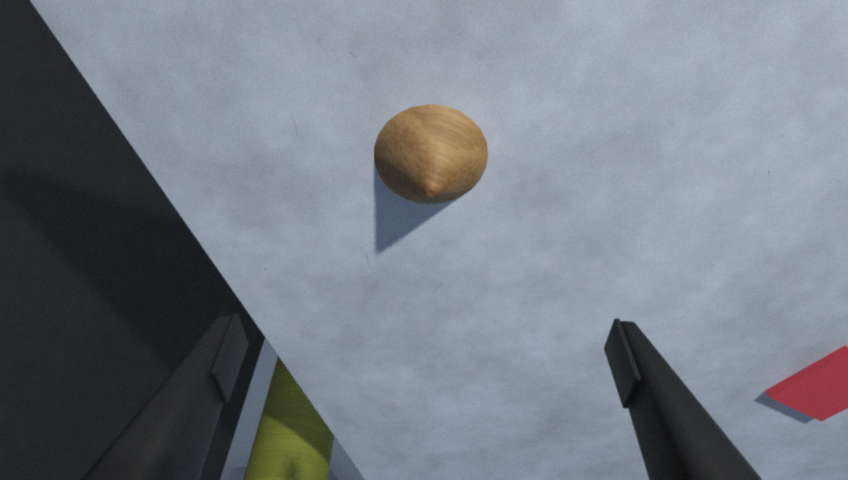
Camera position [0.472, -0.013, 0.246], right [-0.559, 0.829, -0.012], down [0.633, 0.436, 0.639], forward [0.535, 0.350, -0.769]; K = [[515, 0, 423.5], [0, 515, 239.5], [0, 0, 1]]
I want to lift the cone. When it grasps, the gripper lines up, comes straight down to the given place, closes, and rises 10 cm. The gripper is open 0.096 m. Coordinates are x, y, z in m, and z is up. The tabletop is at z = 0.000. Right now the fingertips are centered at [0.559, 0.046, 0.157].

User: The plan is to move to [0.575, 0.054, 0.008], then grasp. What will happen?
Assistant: It slips out as the fingers close.

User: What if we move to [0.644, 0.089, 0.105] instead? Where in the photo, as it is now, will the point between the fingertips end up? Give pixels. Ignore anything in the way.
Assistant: [400, 377]

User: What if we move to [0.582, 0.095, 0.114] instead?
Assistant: [499, 323]
